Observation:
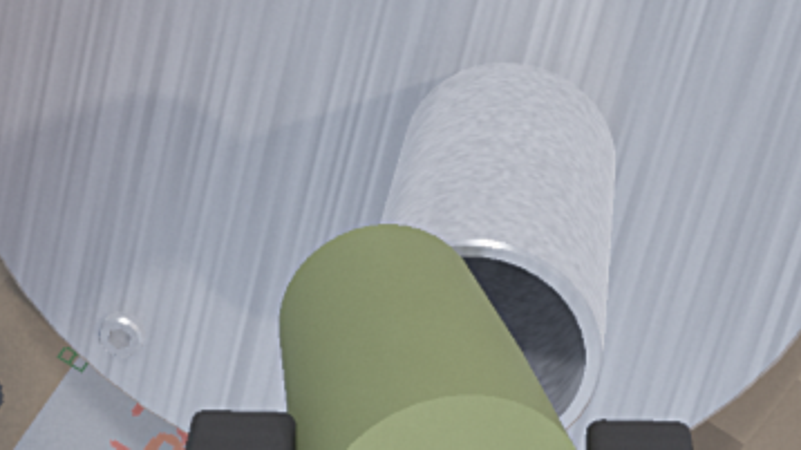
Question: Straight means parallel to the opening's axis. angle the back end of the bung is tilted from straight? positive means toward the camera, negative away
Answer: +6.8°
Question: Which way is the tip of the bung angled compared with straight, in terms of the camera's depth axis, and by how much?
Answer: Away from the camera, 6.8°
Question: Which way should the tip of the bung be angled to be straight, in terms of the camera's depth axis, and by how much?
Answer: Toward the camera, 6.8°
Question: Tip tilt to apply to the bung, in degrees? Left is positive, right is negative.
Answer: -17.1°
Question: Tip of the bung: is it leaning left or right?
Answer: Left.
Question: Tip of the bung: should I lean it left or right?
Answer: Right.
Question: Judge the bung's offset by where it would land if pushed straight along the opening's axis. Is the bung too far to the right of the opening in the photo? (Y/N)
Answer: N
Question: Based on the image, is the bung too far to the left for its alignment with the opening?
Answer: Yes
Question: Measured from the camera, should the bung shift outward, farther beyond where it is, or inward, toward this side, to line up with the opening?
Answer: Outward
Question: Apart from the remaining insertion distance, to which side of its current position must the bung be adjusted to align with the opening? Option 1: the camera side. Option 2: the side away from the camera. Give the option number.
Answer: 2
